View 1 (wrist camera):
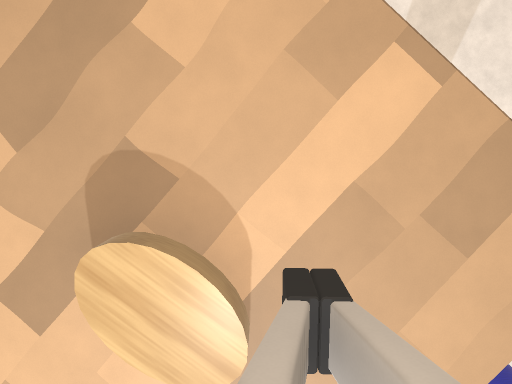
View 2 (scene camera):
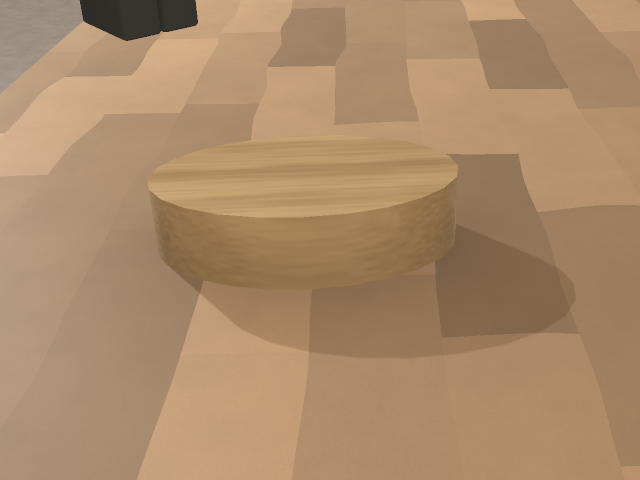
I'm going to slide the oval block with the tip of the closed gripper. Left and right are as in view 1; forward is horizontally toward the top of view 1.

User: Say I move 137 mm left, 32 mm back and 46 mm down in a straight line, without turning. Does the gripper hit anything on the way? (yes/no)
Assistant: no
